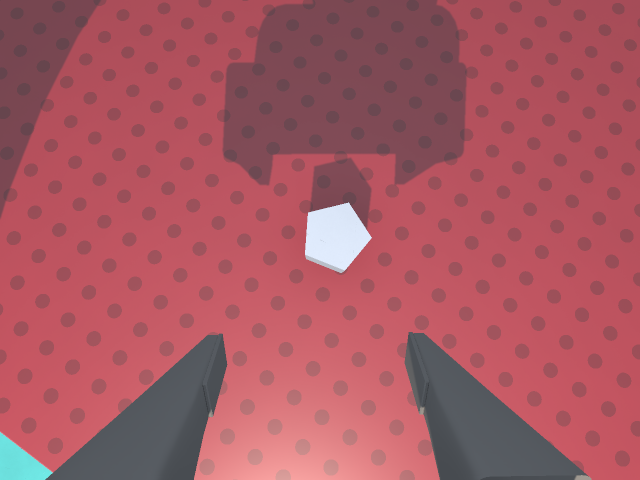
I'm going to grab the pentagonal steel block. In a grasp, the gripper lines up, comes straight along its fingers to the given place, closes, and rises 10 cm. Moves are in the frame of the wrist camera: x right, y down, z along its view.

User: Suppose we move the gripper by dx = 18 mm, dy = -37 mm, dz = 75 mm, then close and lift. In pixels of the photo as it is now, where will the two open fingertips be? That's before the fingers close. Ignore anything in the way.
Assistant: [286, 252] and [408, 252]

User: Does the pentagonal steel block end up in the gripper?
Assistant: Yes.
